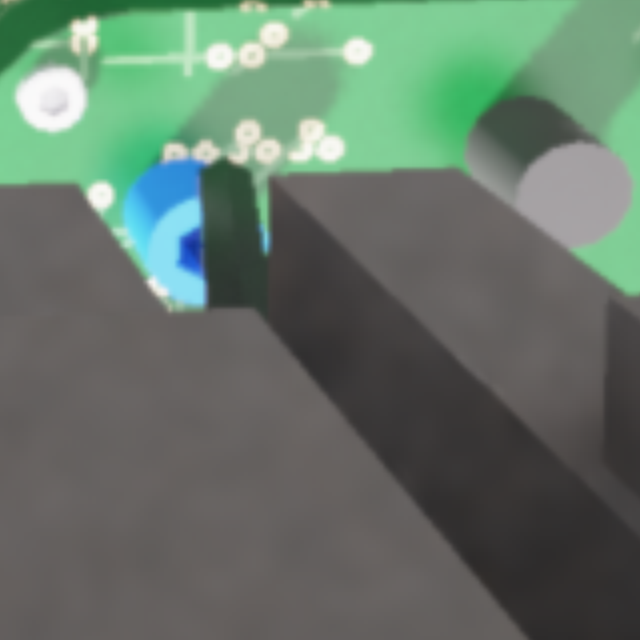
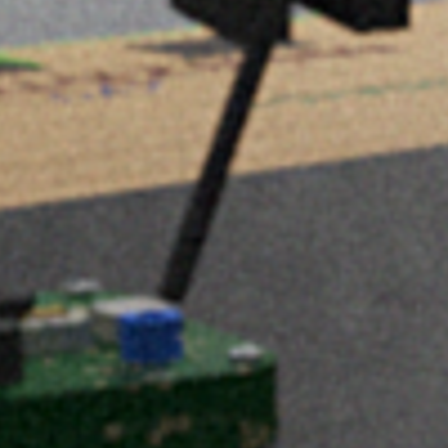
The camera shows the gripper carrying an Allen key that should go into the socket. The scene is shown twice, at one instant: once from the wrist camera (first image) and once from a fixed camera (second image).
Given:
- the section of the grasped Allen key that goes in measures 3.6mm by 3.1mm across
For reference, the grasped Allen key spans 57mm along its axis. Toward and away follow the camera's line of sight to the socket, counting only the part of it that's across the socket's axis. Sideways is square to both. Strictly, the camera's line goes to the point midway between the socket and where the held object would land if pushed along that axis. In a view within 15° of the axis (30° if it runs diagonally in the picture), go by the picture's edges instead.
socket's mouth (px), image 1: (207, 250)
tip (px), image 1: (225, 183)
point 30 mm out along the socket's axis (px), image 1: (410, 564)
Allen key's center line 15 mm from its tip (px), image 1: (232, 248)
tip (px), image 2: (168, 300)
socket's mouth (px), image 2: (150, 315)
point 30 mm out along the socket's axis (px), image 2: (142, 76)
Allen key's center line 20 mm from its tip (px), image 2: (222, 152)
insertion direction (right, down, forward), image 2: [0.03, 1.00, 0.09]
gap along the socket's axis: 2.7 mm
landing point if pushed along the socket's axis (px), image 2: (169, 322)
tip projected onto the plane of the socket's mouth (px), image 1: (210, 163)
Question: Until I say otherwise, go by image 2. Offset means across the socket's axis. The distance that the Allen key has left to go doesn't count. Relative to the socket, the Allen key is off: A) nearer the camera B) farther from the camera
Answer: A
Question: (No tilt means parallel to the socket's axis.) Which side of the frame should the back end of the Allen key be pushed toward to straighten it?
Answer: Left
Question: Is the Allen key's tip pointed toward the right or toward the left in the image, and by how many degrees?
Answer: Toward the left, 21°
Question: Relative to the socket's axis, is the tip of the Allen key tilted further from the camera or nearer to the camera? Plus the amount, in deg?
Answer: 7° further
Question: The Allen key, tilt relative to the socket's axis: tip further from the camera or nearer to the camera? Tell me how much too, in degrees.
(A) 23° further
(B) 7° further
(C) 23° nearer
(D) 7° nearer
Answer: B
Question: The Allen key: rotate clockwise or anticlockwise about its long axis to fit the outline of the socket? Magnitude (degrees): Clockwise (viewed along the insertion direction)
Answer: 0°
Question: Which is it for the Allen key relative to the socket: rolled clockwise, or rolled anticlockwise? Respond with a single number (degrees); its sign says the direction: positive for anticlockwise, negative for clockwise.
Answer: 0
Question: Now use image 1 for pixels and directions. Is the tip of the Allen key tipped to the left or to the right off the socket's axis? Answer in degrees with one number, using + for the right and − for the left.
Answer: 7
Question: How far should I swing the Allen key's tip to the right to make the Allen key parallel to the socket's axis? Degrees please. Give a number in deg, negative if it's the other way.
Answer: -7
